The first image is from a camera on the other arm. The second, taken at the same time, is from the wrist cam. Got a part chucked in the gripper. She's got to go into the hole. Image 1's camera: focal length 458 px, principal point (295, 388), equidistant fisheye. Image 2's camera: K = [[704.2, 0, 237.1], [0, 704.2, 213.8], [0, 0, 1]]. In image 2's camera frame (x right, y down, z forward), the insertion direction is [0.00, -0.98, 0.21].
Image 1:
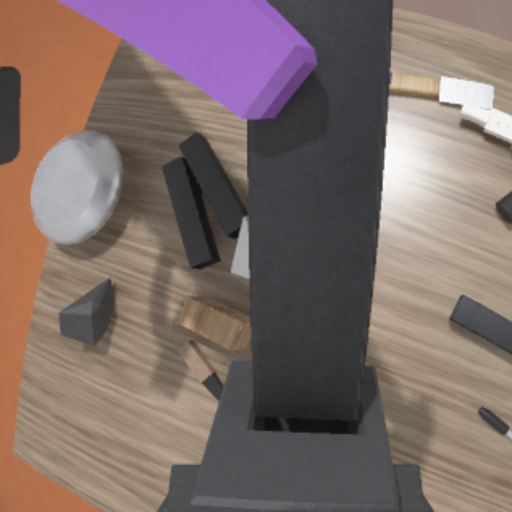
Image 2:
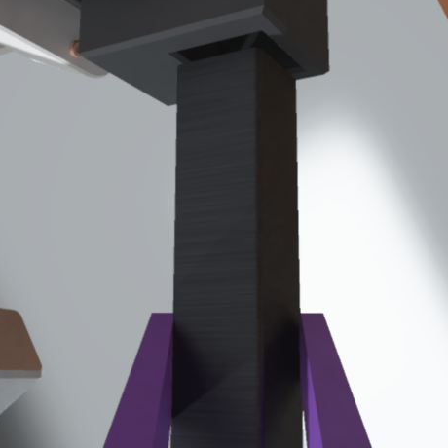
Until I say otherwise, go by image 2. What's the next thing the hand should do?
It's lined up and straight, so guide it straight in.
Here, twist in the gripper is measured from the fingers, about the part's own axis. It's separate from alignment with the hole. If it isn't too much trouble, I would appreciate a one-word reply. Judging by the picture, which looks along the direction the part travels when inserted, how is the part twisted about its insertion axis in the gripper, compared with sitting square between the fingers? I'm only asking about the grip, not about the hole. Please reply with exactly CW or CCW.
CCW
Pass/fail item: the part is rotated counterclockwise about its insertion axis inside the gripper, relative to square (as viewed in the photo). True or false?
True
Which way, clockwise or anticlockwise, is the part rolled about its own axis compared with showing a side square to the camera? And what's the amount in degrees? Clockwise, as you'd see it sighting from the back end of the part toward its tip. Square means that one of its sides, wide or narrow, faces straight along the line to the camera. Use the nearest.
27.9° anticlockwise
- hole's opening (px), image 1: (307, 397)
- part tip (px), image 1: (307, 388)
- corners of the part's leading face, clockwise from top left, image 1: (263, 361), (353, 364), (359, 420), (252, 416)
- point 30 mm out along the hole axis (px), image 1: (312, 258)
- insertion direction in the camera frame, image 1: [-0.02, 0.82, 0.57]
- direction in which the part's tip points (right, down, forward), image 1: [-0.02, 0.82, 0.57]
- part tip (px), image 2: (238, 73)
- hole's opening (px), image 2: (239, 62)
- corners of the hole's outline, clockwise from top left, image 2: (173, 54), (260, 33), (301, 70), (221, 87)
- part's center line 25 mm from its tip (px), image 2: (238, 184)
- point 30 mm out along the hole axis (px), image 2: (239, 195)
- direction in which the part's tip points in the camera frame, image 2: [0.00, -0.98, 0.21]
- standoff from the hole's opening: 2.6 mm
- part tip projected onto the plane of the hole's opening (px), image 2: (238, 62)
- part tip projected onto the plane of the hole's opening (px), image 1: (306, 398)
